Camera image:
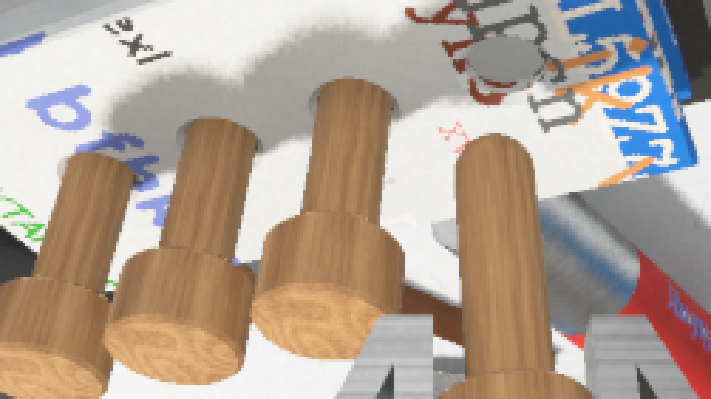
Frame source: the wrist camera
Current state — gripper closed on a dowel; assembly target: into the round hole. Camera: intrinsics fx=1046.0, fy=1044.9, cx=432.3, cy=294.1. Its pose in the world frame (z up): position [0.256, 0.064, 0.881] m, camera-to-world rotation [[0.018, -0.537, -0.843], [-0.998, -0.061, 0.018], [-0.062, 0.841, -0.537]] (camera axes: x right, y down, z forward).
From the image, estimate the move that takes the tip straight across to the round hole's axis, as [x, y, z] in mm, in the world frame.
[3.2, -0.8, 0.0]
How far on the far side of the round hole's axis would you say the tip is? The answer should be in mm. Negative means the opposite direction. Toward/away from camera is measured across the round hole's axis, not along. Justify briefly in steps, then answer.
Tip at (492, 143), round hole at (504, 71)
Gap along the axis ≈ 6.4 mm
Pushed straight in, it lands at (494, 94)
Its miss has a component of 22.7 px further from the camera
Scale that way ≈ 7.22 px/mm
Offset = 22.7 / 7.22 = 3.1 mm
Answer: 3.1
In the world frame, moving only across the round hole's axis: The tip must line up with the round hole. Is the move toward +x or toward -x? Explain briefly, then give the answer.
Move to the right ≈ 1.0 mm, along [0.04, -1.00, 0.00]
Move further from the camera ≈ -3.1 mm, along [-1.00, -0.04, 0.00]
x: 1.0 × 0.04 + -3.1 × -1.0 = 3.1 mm
Answer: +x
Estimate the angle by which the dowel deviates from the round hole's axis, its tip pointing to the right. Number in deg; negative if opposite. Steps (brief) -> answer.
Tip at (492, 143)
20 mm back along its center line: (506, 322)
If it were straight, that would be at (484, 320)
The difference has a component of 21.6 px to the right
At about 11.64 px/mm, that's 21.6 / 11.64 = 1.9 mm
Its tail end leans asin(1.9 / 20) = 5° that way, so its tip points to the left
Answer: -5
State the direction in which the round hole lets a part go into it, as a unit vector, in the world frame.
[0.00, 0.00, -1.00]
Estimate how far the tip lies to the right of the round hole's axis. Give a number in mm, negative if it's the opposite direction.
-1.0
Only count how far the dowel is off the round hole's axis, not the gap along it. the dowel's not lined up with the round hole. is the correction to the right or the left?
to the right
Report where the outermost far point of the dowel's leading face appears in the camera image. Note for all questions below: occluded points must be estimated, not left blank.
(491, 154)
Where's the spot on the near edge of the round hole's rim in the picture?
(506, 41)
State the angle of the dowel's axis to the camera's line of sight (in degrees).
50
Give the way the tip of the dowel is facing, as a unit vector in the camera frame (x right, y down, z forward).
[-0.03, -0.85, 0.53]
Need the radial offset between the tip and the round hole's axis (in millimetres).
3.3
